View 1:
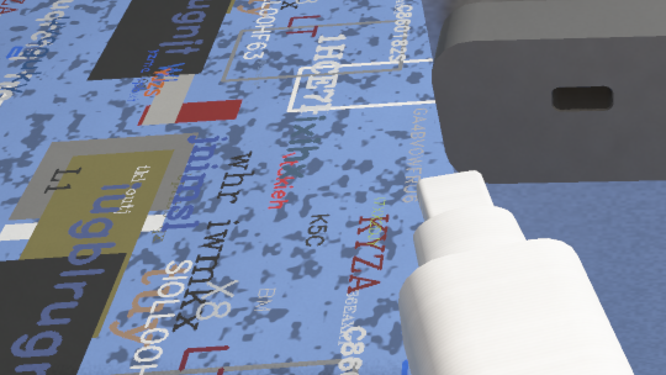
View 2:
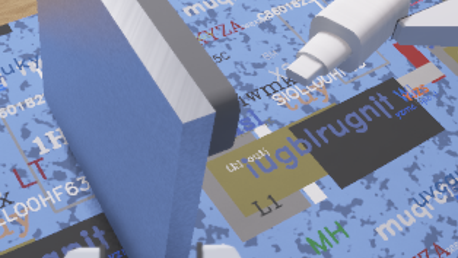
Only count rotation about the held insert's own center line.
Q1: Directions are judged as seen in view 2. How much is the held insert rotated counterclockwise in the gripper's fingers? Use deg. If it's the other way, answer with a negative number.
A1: 5.9
